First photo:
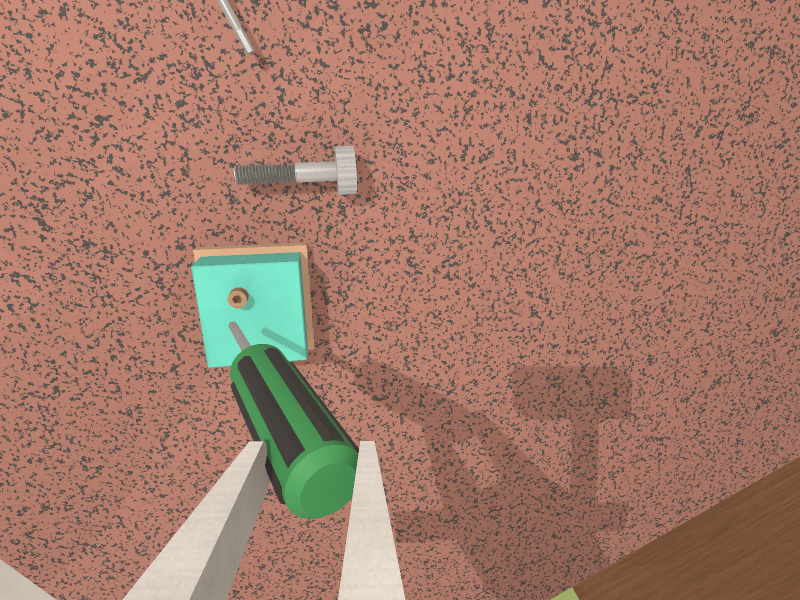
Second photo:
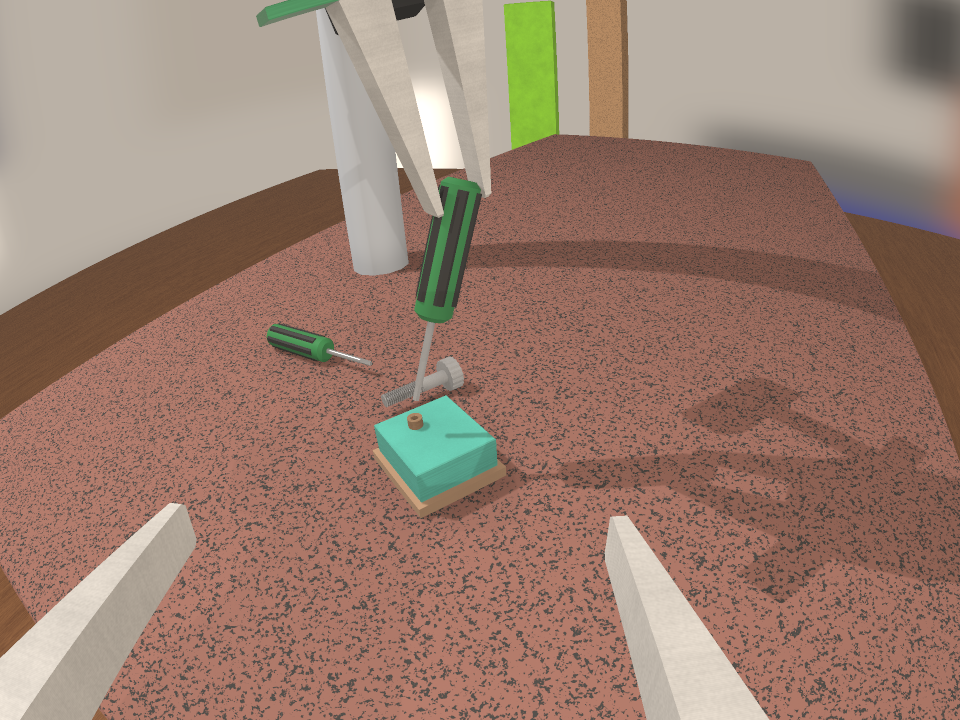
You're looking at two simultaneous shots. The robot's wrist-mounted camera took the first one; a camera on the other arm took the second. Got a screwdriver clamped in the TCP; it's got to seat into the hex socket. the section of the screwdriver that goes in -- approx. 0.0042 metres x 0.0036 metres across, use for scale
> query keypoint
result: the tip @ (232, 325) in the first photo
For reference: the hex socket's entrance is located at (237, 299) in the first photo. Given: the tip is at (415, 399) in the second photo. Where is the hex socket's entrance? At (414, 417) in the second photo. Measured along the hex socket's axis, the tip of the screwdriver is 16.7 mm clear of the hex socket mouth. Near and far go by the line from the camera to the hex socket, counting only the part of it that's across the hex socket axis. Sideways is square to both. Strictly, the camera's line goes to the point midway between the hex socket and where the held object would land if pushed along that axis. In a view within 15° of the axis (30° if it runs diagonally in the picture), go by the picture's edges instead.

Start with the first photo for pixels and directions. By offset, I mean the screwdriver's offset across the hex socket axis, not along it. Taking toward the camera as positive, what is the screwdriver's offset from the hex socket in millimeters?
-6 mm
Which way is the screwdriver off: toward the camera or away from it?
Away from the camera, 6 mm.
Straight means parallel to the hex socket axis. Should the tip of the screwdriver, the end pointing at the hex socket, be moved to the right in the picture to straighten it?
Yes
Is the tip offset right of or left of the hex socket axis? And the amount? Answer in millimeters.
Right, 3 mm
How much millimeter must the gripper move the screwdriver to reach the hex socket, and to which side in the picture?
3 mm to the left
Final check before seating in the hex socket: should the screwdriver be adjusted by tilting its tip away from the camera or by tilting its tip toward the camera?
It should be adjusted by tilting its tip 10.7° toward the camera.
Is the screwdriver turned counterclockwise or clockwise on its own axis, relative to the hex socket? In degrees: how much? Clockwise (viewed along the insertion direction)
Unclear from this view: somewhere between 8.0° clockwise and 22.0° counterclockwise. A closer look or another angle would help.
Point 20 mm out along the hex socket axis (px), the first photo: (229, 314)
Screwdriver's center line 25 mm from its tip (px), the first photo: (243, 344)
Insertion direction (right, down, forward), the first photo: [-0.17, -0.33, 0.93]
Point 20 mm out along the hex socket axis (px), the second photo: (409, 389)
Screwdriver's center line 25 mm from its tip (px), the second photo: (423, 359)
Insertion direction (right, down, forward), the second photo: [0.06, 0.85, 0.52]
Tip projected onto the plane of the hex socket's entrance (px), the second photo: (419, 423)
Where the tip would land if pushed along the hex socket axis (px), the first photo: (238, 312)
